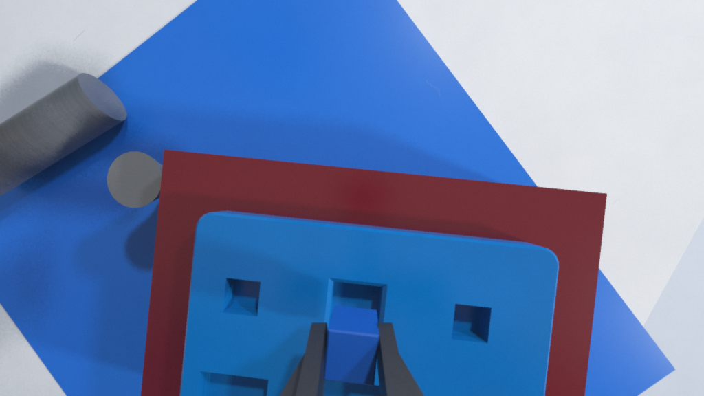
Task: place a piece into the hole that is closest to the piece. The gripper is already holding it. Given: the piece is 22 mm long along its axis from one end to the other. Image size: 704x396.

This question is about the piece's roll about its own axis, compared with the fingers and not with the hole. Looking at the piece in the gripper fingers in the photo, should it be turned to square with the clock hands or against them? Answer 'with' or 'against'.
against

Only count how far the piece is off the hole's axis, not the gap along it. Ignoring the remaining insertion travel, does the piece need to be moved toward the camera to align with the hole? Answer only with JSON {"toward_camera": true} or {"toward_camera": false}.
{"toward_camera": true}

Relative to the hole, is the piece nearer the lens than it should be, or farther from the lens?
Farther
